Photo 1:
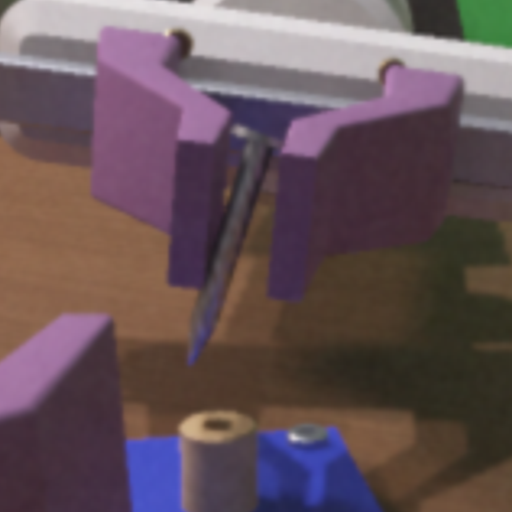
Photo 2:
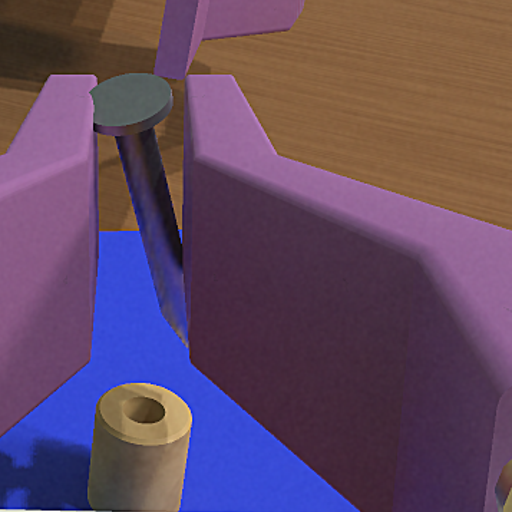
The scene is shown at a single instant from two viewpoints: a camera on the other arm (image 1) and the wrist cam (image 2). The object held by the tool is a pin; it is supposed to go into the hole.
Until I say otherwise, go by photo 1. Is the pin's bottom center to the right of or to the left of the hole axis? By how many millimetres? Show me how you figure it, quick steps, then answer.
Bottom at x=189, y=364, hole at x=218, y=424
Gap along the axis ≈ 7.9 mm
Pushed straight in, it lands at x=190, y=424
Its miss has a component of 28.2 px left
Scale that way ≈ 7.98 px/mm
Offset = 28.2 / 7.98 = 3.5 mm
Answer: Left, 3.5 mm
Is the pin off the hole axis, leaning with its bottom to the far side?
No
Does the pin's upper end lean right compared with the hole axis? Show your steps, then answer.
Bottom at x=189, y=364
20 mm back along its center line: x=239, y=211
If it were straight, that would be at x=187, y=206
The difference has a component of 51.7 px right
At about 8.32 px/mm, that's 51.7 / 8.32 = 6.2 mm
Its upper end leans asin(6.2 / 20) = 18° that way, so its bottom points left
Answer: Yes
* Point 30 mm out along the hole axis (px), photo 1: x=217, y=190
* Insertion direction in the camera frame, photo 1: [-0.04, 0.94, 0.32]
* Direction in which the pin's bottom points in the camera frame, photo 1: [-0.32, 0.94, 0.10]
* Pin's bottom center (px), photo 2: x=188, y=345
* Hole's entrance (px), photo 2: x=144, y=410
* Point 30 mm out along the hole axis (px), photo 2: x=176, y=138
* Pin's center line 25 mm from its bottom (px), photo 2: x=137, y=143
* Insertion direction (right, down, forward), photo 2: [-0.07, 0.92, 0.39]
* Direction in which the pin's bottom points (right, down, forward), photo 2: [0.22, 0.80, 0.55]
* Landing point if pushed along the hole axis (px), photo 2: x=179, y=411
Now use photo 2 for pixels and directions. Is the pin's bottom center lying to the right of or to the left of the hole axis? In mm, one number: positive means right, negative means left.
+3.5
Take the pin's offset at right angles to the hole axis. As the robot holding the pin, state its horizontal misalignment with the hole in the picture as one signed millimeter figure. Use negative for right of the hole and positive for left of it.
-3.5 mm
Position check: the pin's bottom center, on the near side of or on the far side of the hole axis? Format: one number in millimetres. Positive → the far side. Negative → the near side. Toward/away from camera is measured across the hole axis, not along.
+0.6
